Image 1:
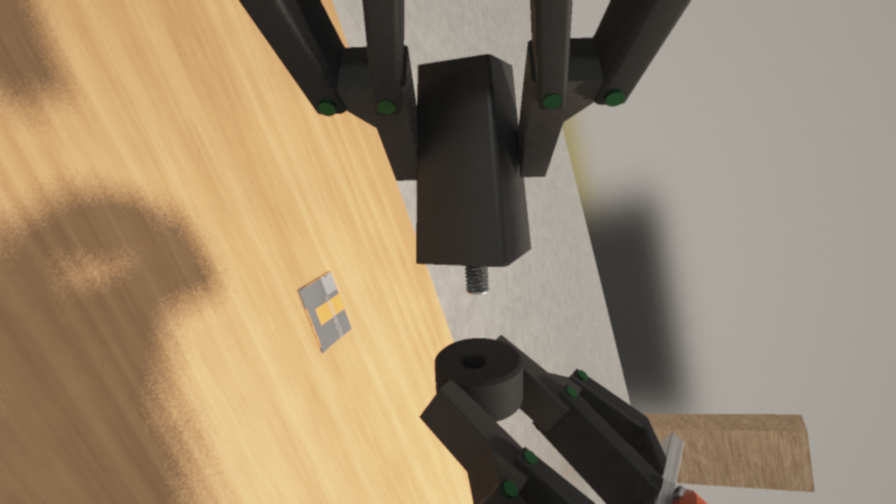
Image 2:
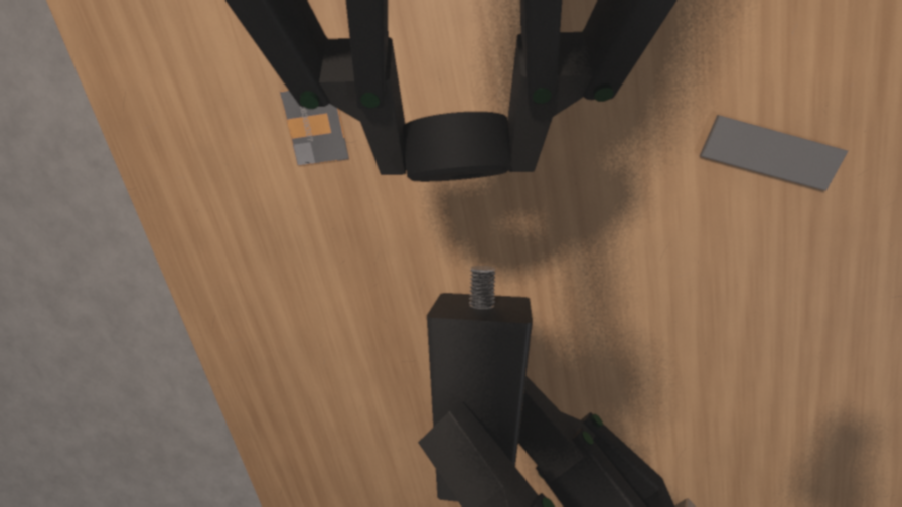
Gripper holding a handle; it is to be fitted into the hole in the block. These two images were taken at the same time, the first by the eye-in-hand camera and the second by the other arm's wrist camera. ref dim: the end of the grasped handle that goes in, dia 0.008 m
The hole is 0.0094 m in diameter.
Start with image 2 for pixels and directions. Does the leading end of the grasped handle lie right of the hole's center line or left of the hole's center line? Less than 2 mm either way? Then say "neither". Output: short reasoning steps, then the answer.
Leading end at (483, 267), hole at (467, 175)
Gap along the axis ≈ 28.2 mm
Pushed straight in, it lands at (475, 174)
Its miss has a component of 8.1 px right
Scale that way ≈ 3.3 px/mm
Offset = 8.1 / 3.3 = 2.5 mm
Answer: right
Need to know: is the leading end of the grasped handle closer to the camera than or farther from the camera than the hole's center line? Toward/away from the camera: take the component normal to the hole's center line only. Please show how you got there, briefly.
Image 2: leading end at (483, 267), hole at (467, 175)
Image 1: leading end at (477, 291), hole at (473, 360)
Let g be the gap along the axis, d the offset away from image 2's camera, and s the offset to the right in image 2
s ≈ 2.5 mm
In image 2 it looks 27.9 mm out along the axis: 1.0 g + 0.08 d = 27.9
In image 1 it looks 2.0 mm across the axis (right is positive): -0.89 d - 0.45 s = 2.0
Solving: g = 28.2 mm, d = -3.5 mm
Answer: closer
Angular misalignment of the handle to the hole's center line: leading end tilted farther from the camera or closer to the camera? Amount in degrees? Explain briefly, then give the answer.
Leading end at (483, 267)
30 mm back along its center line: (480, 361)
If it were straight, that would be at (491, 364)
The difference has a component of 2.4 px farther from the camera
At about 0.97 px/mm, that's 2.4 / 0.97 = 2.5 mm
Its back end leans asin(2.5 / 30) = 5° that way, so its leading end points closer to the camera
Answer: closer, 5°
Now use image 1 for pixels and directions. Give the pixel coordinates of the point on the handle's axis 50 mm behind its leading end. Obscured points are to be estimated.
(469, 136)
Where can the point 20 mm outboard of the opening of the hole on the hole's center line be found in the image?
(471, 309)
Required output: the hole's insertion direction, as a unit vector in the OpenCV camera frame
[0.04, 0.95, 0.32]
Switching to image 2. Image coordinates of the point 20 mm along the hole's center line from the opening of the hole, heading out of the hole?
(472, 240)
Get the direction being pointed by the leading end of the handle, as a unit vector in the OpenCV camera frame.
[0.02, -0.99, -0.16]
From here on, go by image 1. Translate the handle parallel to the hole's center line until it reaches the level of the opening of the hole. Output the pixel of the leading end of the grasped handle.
(479, 366)
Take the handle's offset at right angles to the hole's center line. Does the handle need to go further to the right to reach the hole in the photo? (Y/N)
N
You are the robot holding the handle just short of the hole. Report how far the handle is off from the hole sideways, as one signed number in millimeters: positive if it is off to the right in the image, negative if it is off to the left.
+2.1 mm
